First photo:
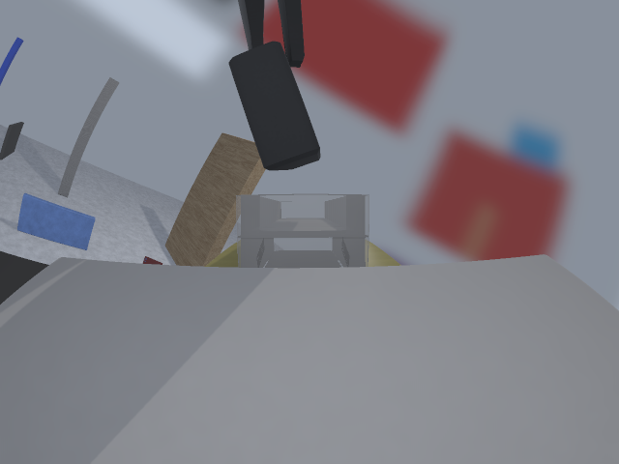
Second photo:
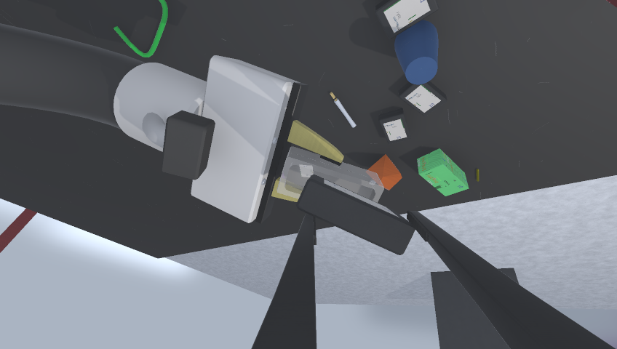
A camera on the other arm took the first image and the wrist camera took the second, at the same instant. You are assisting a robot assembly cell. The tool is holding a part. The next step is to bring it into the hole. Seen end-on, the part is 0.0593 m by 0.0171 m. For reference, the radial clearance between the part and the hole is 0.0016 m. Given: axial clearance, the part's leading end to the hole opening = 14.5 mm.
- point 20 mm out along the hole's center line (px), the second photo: (331, 204)
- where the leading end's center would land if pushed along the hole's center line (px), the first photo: (300, 200)
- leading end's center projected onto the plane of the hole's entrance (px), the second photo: (346, 193)
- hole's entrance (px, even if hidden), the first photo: (302, 199)
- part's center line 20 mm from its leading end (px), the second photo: (351, 210)
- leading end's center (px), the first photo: (300, 164)
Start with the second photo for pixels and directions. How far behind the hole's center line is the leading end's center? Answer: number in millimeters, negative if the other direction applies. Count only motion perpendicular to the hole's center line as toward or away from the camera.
4.6
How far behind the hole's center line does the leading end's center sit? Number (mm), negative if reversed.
4.6
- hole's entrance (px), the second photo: (330, 189)
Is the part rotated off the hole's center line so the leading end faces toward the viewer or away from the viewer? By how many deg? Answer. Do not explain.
20° away
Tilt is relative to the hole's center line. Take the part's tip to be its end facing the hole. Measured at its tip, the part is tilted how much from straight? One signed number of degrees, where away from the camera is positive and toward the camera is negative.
+20°
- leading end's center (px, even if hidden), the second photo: (348, 203)
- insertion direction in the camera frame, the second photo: [0.03, -0.40, 0.92]
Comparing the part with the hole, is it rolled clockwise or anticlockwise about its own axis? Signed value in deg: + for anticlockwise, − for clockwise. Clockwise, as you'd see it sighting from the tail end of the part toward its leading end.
-6
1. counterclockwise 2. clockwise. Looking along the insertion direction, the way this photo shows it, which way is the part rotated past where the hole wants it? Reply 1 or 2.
2
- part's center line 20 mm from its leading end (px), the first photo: (284, 117)
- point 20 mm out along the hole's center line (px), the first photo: (302, 142)
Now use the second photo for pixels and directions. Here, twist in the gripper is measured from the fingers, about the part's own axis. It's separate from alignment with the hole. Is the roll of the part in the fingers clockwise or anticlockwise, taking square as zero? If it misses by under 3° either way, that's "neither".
clockwise
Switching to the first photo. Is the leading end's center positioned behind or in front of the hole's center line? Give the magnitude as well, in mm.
11.8 mm behind
